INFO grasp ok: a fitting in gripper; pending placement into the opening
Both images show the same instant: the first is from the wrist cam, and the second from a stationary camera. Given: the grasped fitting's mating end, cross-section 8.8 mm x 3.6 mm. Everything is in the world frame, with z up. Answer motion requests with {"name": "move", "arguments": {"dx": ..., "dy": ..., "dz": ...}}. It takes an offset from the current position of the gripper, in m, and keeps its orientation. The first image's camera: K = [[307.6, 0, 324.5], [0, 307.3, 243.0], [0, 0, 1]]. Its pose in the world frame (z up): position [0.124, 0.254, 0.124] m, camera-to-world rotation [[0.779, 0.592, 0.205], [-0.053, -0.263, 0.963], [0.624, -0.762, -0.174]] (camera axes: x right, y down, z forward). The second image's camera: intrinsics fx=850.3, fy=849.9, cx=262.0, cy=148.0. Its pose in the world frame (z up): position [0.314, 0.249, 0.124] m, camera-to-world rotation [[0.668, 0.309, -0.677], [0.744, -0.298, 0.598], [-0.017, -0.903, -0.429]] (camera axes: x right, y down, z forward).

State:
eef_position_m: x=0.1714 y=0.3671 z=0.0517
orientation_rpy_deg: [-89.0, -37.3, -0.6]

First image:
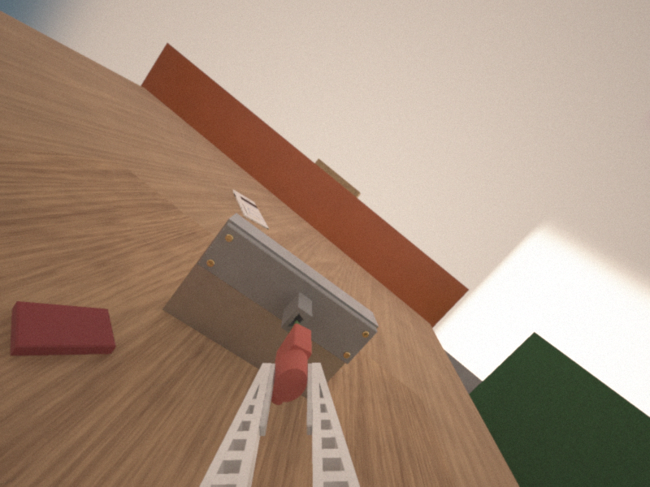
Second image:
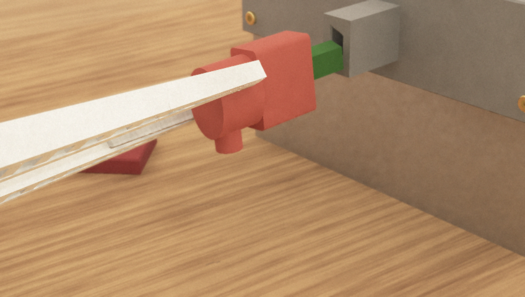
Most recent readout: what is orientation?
[-89.0, -37.3, -0.6]
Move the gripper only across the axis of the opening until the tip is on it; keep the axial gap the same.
{"name": "move", "arguments": {"dx": -0.0012, "dy": 0.0000, "dz": 0.0026}}
